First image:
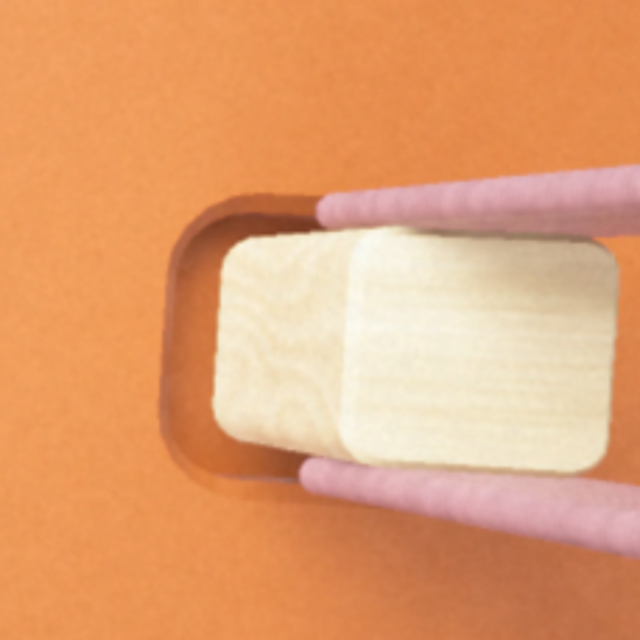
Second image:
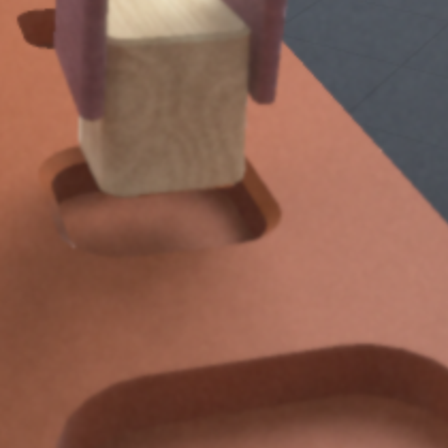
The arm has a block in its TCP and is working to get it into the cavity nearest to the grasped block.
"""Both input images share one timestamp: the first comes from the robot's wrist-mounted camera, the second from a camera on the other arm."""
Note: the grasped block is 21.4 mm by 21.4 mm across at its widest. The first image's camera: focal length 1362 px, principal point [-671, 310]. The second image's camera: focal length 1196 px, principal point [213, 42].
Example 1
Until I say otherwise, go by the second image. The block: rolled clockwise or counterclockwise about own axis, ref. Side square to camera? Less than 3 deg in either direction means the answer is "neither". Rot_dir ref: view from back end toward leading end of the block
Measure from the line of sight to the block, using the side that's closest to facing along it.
Counterclockwise
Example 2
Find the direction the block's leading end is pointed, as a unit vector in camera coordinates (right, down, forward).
[-0.03, 0.94, 0.35]
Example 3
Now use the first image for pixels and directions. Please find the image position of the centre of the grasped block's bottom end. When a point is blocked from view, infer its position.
[324, 343]
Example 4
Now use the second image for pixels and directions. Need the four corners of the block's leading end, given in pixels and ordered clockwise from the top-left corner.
[81, 141], [203, 129], [243, 185], [109, 200]
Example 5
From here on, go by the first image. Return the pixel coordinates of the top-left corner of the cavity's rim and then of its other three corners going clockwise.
[189, 208], [479, 221], [461, 495], [172, 477]
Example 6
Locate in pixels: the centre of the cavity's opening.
[324, 350]
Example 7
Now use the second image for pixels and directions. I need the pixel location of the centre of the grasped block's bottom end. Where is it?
[159, 162]
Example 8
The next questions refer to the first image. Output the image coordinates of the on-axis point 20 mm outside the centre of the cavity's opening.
[461, 358]
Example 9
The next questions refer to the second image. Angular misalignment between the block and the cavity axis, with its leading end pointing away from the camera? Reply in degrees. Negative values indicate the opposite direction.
-3
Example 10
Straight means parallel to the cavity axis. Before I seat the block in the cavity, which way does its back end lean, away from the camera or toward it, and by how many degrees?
Away from the camera, by 3 degrees.
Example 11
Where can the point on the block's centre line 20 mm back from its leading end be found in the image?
[162, 37]
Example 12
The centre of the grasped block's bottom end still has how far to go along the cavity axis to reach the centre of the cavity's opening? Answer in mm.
3.5 mm
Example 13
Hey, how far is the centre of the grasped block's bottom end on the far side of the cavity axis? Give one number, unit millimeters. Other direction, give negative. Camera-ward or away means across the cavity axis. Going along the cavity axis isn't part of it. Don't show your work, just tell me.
2.3
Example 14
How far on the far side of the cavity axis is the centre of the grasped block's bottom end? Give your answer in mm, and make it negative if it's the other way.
2.3
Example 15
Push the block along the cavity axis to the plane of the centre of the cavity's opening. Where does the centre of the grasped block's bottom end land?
[158, 183]
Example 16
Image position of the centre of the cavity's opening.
[157, 190]
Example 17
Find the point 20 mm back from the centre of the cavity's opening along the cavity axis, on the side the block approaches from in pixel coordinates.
[162, 68]
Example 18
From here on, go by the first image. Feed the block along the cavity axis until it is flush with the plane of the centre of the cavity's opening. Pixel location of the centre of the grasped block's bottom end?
[303, 342]
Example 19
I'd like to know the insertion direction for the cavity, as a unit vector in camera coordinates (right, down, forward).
[0.09, -0.01, 1.00]
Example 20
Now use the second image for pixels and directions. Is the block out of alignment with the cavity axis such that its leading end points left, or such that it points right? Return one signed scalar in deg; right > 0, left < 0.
1
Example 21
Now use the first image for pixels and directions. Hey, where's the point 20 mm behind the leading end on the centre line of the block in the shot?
[453, 350]
